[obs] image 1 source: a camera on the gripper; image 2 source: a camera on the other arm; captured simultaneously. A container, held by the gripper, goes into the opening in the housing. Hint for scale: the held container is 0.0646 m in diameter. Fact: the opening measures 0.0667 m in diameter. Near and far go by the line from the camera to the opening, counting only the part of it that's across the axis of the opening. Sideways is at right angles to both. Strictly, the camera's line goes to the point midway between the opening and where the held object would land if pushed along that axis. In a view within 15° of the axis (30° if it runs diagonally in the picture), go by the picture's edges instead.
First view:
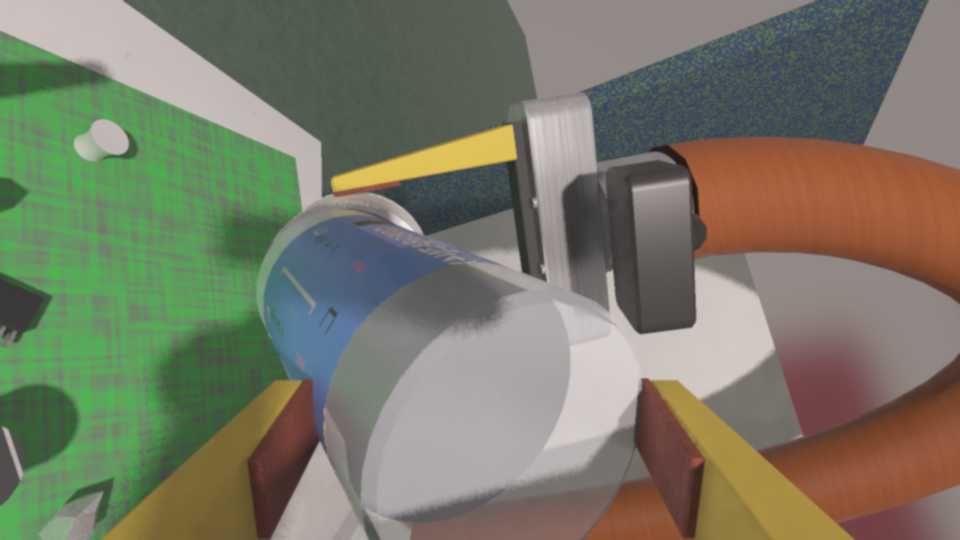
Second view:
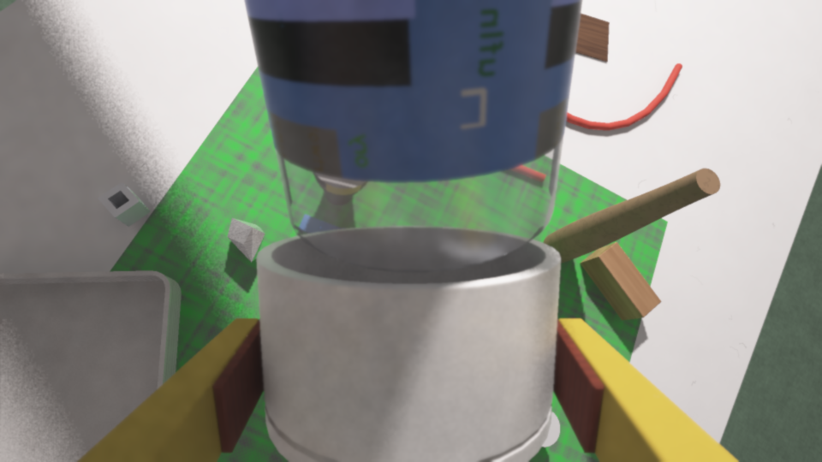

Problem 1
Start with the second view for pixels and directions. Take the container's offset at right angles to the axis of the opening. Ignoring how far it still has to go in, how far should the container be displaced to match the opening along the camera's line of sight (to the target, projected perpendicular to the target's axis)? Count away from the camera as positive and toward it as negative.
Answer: -2.4 mm

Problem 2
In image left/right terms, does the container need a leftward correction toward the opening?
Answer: Yes

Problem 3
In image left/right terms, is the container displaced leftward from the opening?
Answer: No

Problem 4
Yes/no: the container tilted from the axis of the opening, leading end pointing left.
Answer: No

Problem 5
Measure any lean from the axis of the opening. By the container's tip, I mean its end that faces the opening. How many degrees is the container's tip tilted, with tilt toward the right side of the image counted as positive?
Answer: 2.4°

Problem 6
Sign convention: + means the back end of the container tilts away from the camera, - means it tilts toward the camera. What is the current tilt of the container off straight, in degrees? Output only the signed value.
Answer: -21.0

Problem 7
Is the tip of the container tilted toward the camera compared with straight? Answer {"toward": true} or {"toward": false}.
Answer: {"toward": false}
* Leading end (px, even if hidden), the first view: [340, 287]
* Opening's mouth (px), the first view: [350, 285]
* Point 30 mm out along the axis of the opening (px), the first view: [343, 307]
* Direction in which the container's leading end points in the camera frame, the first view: [-0.49, -0.22, 0.84]
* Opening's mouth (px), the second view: [408, 247]
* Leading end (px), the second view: [420, 203]
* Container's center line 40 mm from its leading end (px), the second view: [414, 31]
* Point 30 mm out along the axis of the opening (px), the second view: [408, 125]
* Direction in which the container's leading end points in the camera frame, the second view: [0.04, 0.86, 0.51]
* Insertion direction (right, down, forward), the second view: [0.00, 0.99, 0.17]
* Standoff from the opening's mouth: 11.0 mm
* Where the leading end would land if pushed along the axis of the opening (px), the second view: [419, 245]
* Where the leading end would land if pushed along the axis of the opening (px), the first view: [343, 280]

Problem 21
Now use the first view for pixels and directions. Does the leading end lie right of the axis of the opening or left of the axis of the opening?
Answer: Left

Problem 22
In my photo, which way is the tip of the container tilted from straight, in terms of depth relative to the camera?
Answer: Away from the camera
